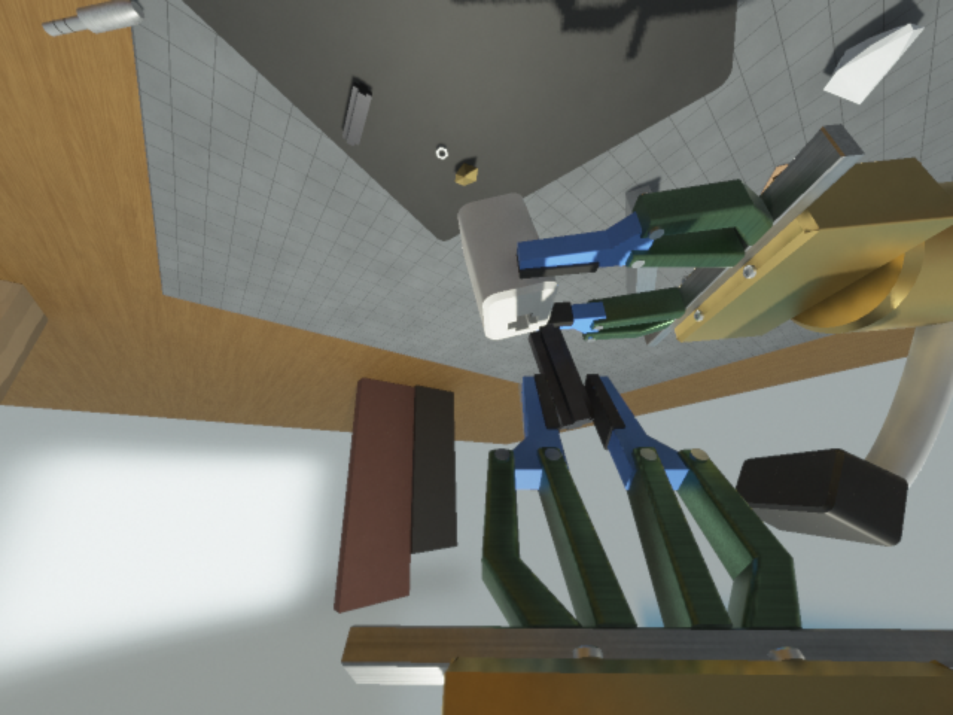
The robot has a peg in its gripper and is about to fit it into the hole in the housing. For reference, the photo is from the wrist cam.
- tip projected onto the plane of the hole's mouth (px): [538, 317]
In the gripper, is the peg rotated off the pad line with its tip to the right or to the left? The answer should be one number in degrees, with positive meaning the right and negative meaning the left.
-13
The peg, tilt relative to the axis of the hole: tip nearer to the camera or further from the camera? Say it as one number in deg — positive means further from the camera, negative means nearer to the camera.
3
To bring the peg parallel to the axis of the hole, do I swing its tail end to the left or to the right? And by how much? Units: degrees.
left, 1 deg
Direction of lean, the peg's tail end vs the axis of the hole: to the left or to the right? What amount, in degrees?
right, 1 deg
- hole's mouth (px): [523, 323]
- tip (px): [543, 332]
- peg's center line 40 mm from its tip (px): [575, 417]
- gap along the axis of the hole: 8.1 mm
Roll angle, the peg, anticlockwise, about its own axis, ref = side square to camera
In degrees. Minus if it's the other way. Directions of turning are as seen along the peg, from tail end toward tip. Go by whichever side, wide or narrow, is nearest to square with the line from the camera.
-19
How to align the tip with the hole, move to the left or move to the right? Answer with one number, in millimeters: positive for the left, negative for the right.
7.1
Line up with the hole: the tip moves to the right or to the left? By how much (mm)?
left, 7.1 mm
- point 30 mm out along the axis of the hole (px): [543, 382]
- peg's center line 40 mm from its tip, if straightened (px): [573, 418]
